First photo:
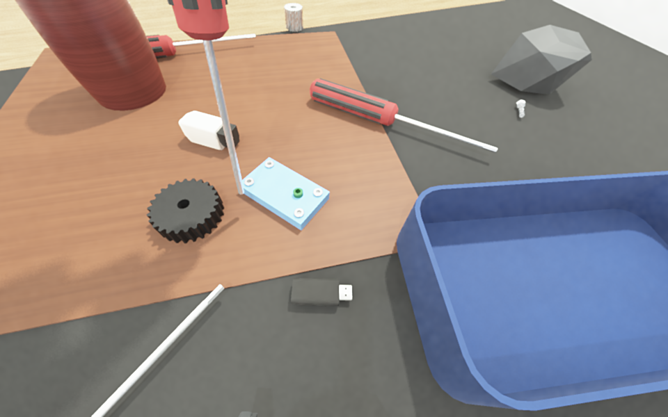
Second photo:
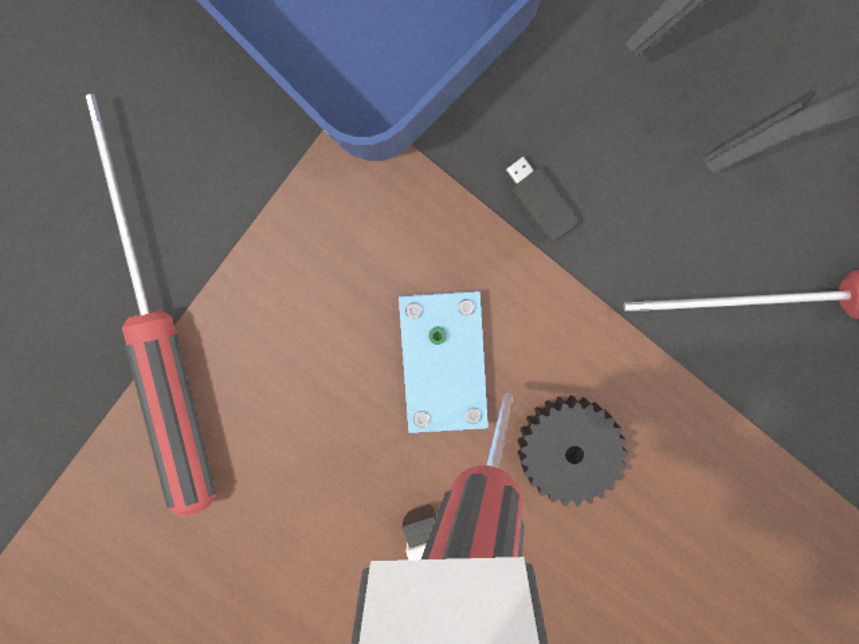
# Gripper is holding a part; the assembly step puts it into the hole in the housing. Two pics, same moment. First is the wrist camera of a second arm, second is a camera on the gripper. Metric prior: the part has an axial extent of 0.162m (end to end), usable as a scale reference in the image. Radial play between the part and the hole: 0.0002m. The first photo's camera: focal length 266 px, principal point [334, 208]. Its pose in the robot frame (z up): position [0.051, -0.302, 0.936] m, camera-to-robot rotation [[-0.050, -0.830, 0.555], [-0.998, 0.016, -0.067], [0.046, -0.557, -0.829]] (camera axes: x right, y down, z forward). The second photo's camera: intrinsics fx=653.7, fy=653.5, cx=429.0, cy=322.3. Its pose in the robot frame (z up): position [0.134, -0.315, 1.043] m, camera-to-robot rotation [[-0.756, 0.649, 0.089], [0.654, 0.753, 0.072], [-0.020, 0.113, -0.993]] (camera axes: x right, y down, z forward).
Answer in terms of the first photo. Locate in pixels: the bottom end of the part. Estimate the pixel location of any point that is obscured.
[241, 192]
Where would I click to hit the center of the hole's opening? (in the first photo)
[297, 191]
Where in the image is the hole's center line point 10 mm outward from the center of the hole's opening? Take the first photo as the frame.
[296, 181]
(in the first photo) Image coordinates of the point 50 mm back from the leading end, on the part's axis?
[224, 116]
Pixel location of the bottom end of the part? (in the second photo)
[508, 396]
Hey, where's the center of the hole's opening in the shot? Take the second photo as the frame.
[437, 336]
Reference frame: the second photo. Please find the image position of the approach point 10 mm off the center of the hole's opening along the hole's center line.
[437, 339]
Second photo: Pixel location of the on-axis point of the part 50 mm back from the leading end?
[497, 445]
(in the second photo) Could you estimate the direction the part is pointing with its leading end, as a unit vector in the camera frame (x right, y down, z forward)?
[0.18, -0.19, 0.97]
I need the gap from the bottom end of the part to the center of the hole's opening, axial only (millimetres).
6 mm
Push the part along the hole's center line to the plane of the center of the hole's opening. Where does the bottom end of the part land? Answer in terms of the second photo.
[506, 392]
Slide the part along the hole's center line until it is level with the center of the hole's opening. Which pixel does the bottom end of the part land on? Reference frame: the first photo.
[243, 199]
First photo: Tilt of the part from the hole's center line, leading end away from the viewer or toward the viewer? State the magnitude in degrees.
toward, 9 degrees
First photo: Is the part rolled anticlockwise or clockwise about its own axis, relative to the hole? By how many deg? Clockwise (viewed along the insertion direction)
Unclear from this view: probably between 29 degrees clockwise and 7 degrees anticlockwise. A closer look or another angle would help.
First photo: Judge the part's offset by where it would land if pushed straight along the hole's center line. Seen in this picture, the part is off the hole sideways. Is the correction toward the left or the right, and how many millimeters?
Toward the right, 34 mm
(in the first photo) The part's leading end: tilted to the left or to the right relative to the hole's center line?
left
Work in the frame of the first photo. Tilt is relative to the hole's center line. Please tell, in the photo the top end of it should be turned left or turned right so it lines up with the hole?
left
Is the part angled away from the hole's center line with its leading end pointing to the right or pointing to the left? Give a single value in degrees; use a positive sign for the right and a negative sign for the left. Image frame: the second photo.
9
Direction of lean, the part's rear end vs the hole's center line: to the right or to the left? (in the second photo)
left
